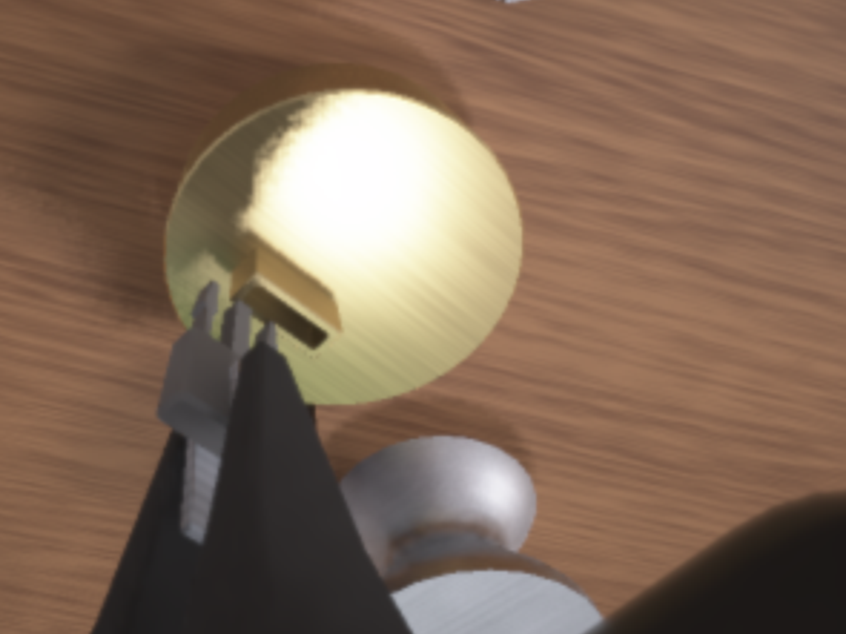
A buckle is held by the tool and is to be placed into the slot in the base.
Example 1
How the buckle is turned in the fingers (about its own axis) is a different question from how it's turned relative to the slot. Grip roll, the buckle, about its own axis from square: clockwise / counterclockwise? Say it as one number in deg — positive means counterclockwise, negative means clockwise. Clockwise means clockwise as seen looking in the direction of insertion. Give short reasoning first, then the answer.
Across its tip, its midline runs from (205, 286) to (269, 332)
Square in the fingers, that would run from (205, 286) to (269, 332)
So it's rolled about 0°
So: 0
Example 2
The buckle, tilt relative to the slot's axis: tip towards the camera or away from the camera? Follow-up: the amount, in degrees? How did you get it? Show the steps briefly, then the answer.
Tip at (237, 309)
30 mm back along its center line: (226, 412)
If it were straight, that would be at (230, 408)
The difference has a component of 4.0 px away from the camera
At about 4.45 px/mm, that's 4.0 / 4.45 = 0.9 mm
Its back end leans asin(0.9 / 30) = 2° that way, so its tip points towards the camera
So: 2° towards
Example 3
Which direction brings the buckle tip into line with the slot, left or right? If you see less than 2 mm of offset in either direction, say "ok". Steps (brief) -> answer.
Tip at (237, 309), slot at (286, 317)
Gap along the axis ≈ 0.3 mm
Pushed straight in, it lands at (237, 309)
Its miss has a component of 49.0 px left
Scale that way ≈ 4.52 px/mm
Offset = 49.0 / 4.52 = 10.8 mm
So: right
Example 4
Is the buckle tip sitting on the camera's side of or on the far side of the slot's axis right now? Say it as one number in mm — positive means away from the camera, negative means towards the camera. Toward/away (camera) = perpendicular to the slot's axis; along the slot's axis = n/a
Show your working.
Tip at (237, 309), slot at (286, 317)
Gap along the axis ≈ 0.3 mm
Pushed straight in, it lands at (237, 309)
Its miss has a component of 8.5 px towards the camera
Scale that way ≈ 3.8 px/mm
Offset = 8.5 / 3.8 = 2.2 mm
So: -2.2
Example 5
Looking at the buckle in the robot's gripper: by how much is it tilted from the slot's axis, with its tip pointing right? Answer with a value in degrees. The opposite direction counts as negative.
+1
